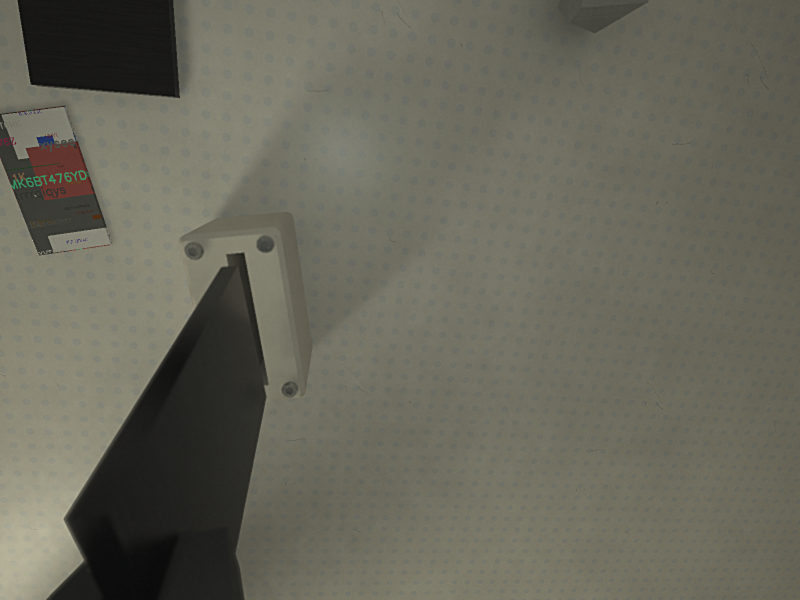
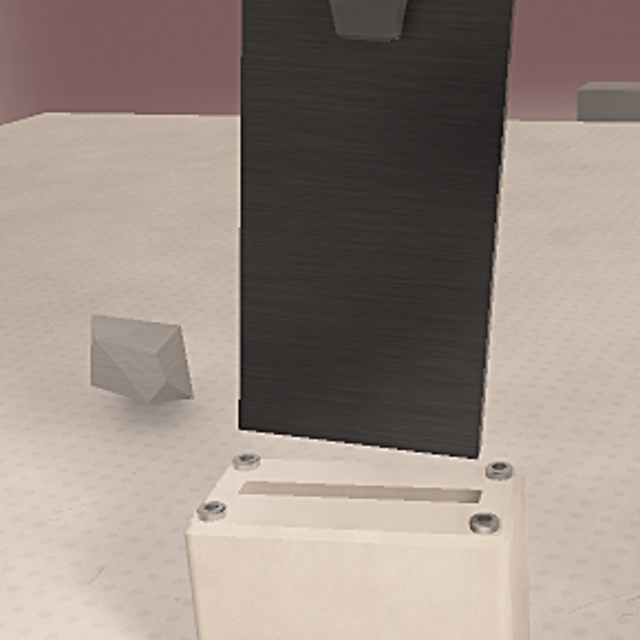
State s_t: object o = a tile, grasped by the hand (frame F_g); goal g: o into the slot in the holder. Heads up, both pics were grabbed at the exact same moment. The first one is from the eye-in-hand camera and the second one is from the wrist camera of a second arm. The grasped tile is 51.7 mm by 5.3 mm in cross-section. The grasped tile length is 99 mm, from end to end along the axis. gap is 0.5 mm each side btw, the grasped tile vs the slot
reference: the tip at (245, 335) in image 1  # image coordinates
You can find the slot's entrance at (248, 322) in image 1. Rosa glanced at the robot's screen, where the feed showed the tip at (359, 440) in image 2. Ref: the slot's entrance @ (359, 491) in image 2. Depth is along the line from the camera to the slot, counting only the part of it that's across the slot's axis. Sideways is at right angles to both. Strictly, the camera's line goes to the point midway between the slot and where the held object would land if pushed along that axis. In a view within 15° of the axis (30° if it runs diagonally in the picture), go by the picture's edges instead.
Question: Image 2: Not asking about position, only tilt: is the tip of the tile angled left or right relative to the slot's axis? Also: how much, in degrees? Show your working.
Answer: Tip at (359, 440)
50 mm back along its center line: (368, 210)
If it were straight, that would be at (342, 210)
The difference has a component of 25.8 px right
At about 5.02 px/mm, that's 25.8 / 5.02 = 5.1 mm
Its tail end leans asin(5.1 / 50) = 6° that way, so its tip points left
Answer: Left, 6°

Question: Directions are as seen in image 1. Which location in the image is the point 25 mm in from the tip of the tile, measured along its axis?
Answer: (232, 375)

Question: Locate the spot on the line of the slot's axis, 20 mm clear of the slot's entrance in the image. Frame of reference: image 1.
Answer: (236, 344)

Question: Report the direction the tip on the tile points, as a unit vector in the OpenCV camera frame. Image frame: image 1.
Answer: [-0.15, -0.40, 0.91]

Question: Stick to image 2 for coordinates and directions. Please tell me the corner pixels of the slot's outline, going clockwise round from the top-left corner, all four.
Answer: (246, 480), (482, 489), (478, 503), (237, 493)

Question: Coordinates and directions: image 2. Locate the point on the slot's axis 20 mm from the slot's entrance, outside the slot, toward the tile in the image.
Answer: (352, 405)

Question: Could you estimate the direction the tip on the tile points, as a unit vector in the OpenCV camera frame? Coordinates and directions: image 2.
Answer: [-0.05, 0.94, 0.34]

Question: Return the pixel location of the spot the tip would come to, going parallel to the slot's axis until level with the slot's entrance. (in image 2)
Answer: (362, 489)

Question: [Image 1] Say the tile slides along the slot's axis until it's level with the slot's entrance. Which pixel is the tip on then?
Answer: (251, 324)
